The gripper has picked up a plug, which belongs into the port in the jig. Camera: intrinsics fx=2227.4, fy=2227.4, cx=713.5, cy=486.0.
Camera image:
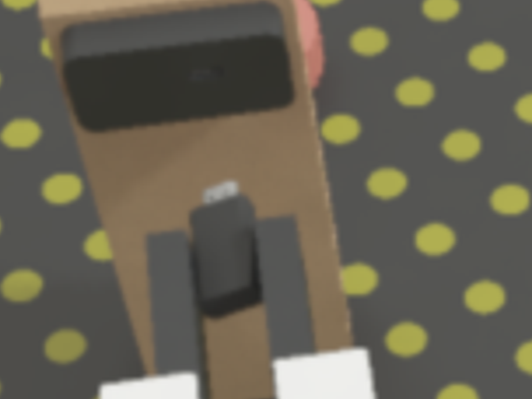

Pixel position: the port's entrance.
[206, 74]

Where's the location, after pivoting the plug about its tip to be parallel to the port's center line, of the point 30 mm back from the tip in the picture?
[230, 287]

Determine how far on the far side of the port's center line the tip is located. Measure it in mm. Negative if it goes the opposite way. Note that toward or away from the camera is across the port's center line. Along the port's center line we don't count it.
10

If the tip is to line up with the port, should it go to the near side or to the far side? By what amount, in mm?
Near side, 10 mm

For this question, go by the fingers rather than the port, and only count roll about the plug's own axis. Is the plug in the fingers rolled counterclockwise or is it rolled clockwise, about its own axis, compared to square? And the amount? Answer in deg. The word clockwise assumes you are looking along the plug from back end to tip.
Unclear from this view: probably between 6 deg counterclockwise and 39 deg counterclockwise. I'd look again from closer, or from another side.

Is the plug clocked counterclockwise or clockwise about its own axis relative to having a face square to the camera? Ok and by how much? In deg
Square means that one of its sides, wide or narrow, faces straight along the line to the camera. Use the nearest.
Hard to tell from this view: probably between 1 deg counterclockwise and 34 deg counterclockwise. A closer look or another angle would help.

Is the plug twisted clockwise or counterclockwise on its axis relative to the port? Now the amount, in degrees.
Unclear from this view: probably between 9 deg counterclockwise and 41 deg counterclockwise. A closer look or another angle would help.

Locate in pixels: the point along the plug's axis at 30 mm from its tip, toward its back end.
[229, 283]

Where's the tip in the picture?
[219, 188]

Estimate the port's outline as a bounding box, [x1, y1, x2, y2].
[188, 68, 225, 80]

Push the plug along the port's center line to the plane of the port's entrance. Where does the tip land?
[210, 103]

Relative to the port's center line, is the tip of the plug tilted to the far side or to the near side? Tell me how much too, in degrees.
Far side, 3 deg

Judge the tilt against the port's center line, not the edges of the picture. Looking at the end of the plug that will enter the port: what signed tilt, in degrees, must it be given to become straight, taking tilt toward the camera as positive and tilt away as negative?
3°
